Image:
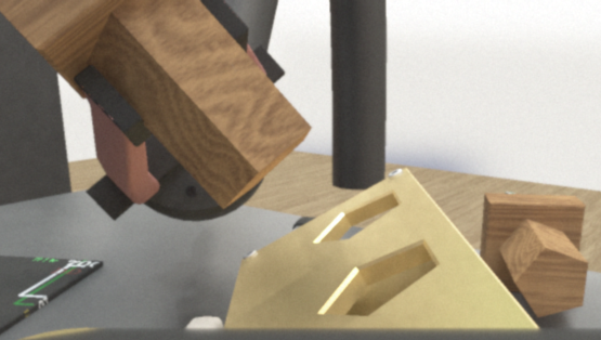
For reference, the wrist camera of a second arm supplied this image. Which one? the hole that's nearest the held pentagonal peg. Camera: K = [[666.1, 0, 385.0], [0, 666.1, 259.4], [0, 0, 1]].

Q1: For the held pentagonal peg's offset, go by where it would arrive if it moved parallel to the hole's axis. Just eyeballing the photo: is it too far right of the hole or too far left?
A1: It's too far left.

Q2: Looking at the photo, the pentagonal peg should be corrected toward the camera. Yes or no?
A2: Yes

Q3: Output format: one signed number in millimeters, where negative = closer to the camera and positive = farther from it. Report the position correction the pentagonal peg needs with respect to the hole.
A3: -16.3

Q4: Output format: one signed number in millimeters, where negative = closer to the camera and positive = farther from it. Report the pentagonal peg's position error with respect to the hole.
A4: 16.3

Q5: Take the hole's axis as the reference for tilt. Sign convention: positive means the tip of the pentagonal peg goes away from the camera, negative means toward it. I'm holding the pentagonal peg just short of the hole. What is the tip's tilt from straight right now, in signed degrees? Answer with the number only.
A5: -10.7

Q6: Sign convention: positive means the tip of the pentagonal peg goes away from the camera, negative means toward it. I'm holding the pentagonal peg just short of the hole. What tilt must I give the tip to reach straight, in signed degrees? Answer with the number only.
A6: 10.7

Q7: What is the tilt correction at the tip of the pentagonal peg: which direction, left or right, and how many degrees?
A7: Left, 11.5°

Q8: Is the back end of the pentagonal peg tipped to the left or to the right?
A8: left

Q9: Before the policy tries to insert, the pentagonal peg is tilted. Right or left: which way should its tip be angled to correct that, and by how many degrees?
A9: Left, 11.5 degrees
